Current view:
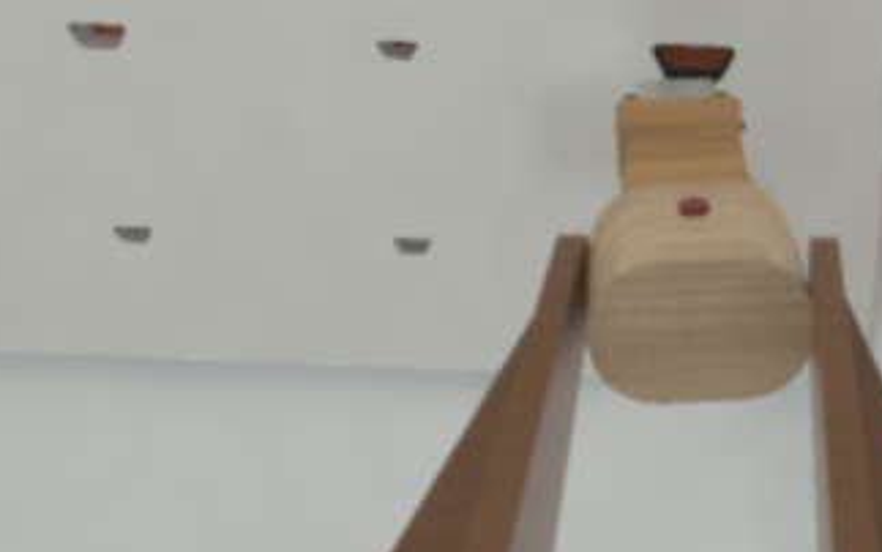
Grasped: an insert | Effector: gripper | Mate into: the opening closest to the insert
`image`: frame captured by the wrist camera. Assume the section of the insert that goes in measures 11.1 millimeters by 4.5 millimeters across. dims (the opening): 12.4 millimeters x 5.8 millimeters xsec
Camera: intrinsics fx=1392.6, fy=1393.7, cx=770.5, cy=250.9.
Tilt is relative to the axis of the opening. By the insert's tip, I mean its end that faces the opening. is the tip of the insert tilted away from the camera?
yes
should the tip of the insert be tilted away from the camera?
no
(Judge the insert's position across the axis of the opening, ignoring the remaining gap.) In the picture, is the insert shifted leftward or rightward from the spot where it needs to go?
It's shifted leftward.
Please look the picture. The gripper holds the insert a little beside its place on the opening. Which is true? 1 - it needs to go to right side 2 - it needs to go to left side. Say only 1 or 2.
1
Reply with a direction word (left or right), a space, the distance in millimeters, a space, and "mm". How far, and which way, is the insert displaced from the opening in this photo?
left 2 mm
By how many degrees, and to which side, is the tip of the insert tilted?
5° to the left
